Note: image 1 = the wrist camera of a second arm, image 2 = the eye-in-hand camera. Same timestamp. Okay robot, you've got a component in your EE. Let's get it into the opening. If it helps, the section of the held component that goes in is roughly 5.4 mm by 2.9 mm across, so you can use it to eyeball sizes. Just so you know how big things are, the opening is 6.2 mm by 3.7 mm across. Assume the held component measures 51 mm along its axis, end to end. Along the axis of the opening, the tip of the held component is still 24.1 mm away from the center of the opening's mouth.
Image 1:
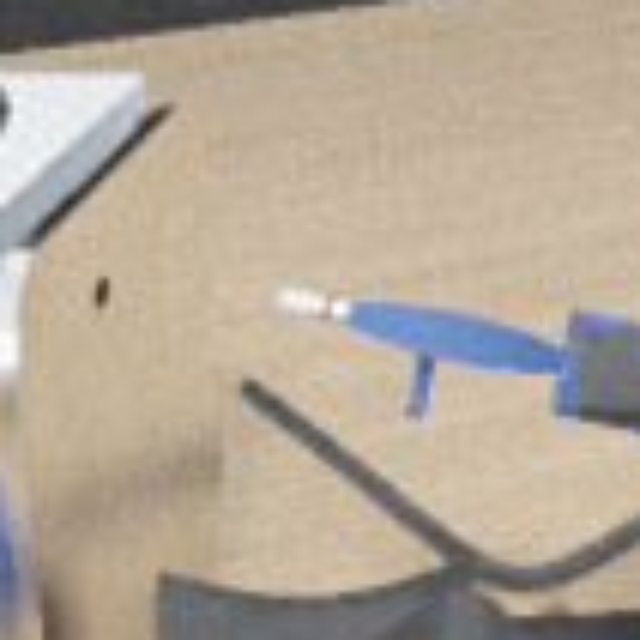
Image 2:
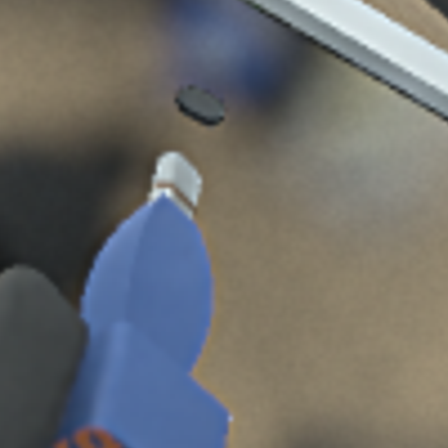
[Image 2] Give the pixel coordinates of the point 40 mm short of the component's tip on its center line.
(121, 420)
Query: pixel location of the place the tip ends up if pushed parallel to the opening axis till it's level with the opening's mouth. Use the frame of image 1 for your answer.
(101, 293)
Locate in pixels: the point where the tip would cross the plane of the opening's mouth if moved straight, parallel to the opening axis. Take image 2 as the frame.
(198, 104)
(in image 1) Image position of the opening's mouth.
(101, 293)
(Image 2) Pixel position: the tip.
(180, 171)
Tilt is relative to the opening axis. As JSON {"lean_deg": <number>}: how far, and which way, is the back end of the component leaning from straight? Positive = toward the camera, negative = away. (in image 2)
{"lean_deg": -13.9}
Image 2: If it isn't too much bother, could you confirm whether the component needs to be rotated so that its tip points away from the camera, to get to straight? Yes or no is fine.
Yes
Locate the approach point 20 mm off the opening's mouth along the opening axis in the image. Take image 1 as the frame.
(250, 297)
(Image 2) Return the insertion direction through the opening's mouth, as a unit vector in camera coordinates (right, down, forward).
[0.01, -0.51, 0.86]
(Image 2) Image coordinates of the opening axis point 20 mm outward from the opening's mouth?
(185, 160)
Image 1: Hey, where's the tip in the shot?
(281, 298)
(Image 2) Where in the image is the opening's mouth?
(200, 106)
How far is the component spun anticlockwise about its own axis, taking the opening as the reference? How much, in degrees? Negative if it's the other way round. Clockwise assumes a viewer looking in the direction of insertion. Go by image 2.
-21.4
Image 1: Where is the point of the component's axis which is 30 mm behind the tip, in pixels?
(506, 348)
